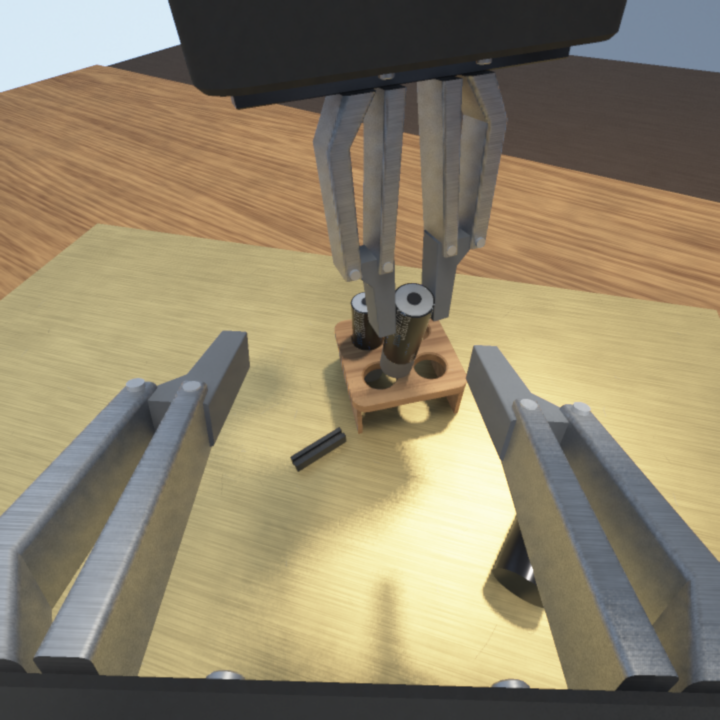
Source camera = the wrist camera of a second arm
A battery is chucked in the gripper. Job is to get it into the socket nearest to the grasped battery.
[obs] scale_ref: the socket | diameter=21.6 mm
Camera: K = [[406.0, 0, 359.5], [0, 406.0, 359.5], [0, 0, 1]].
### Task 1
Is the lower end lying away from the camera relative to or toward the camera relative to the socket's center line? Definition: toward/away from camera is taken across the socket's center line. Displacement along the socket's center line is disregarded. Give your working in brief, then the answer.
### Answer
Lower end at (396, 363), socket at (379, 375)
Gap along the axis ≈ 5.3 mm
Pushed straight in, it lands at (395, 368)
Its miss has a component of 6.7 px away from the camera
Scale that way ≈ 1.2 px/mm
Offset = 6.7 / 1.2 = 5.6 mm
Answer: Away

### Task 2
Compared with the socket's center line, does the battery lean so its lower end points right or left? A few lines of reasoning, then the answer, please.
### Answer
Lower end at (396, 363)
50 mm back along its center line: (407, 321)
If it were straight, that would be at (399, 305)
The difference has a component of 8.7 px right
At about 1.86 px/mm, that's 8.7 / 1.86 = 4.7 mm
Its rear end leans asin(4.7 / 50) = 5° that way, so its lower end points left
Answer: Left

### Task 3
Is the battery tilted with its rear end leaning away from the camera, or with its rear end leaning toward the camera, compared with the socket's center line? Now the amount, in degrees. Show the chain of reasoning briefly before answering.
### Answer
Lower end at (396, 363)
50 mm back along its center line: (407, 321)
If it were straight, that would be at (399, 305)
The difference has a component of 14.2 px toward the camera
At about 1.27 px/mm, that's 14.2 / 1.27 = 11.2 mm
Its rear end leans asin(11.2 / 50) = 13° that way, so its lower end points away from the camera
Answer: 13° toward

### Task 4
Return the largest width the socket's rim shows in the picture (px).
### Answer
33

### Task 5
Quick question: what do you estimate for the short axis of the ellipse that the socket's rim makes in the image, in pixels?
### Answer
26

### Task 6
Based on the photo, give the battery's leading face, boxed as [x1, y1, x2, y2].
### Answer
[379, 349, 412, 378]

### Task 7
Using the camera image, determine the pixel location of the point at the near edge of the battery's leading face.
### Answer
(395, 378)

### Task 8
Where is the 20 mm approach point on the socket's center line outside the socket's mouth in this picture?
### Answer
(380, 354)
